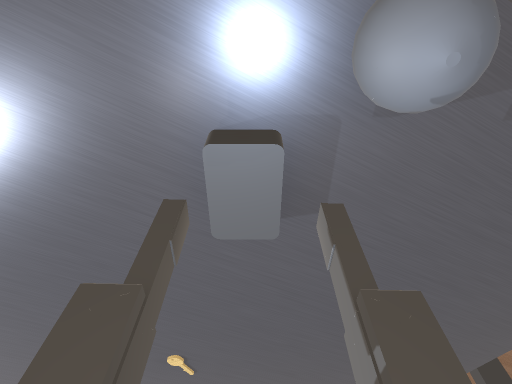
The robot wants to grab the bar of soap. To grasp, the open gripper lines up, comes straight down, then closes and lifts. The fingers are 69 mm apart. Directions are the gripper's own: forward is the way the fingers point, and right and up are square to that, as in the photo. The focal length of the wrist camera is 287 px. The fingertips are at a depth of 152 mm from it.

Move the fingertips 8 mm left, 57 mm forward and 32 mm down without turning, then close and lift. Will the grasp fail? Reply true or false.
false
